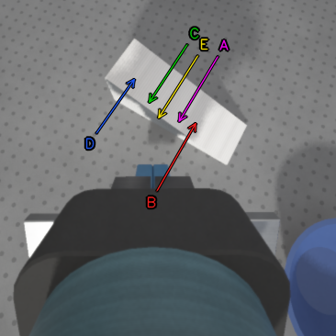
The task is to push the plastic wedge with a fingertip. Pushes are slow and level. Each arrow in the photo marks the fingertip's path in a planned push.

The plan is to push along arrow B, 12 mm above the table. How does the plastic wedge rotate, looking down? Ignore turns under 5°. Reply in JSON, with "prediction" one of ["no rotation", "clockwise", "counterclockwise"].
{"prediction": "counterclockwise"}
